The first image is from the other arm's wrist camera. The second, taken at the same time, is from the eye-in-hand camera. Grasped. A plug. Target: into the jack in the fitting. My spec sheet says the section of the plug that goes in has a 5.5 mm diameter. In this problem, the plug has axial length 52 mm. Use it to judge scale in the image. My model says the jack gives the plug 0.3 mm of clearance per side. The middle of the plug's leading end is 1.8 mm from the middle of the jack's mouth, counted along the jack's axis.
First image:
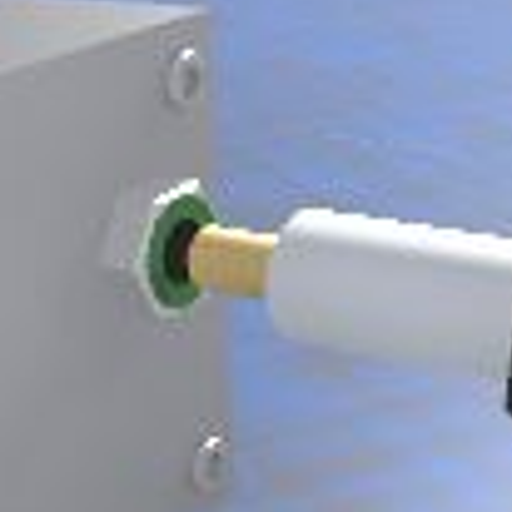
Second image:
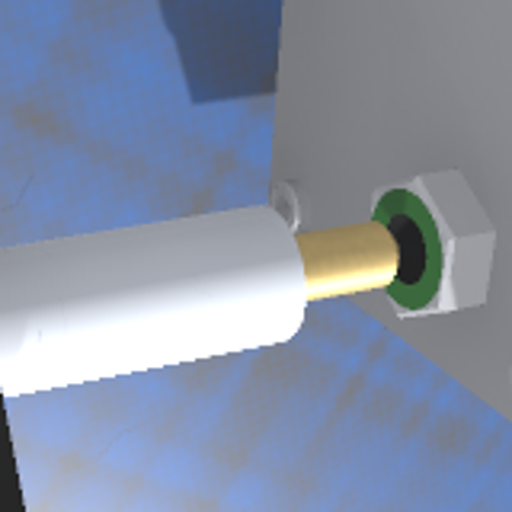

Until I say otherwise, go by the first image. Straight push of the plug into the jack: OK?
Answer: Yes. It's lined up and straight, so guide it straight in.

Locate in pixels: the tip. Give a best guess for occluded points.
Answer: [199, 256]

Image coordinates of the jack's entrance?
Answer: [183, 252]

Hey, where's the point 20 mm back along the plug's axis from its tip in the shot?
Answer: [394, 290]

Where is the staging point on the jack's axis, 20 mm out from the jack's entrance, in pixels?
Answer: [376, 286]

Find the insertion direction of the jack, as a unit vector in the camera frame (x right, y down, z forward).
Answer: [-0.80, -0.13, 0.59]

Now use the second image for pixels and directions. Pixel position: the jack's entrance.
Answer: [405, 249]

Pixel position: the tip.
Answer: [385, 252]

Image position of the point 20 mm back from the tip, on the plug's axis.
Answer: [168, 292]

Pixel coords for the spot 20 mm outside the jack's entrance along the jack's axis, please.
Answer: [190, 289]

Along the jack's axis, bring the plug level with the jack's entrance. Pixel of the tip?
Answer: [404, 248]

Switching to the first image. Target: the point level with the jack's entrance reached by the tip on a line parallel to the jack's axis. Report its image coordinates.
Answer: [183, 253]
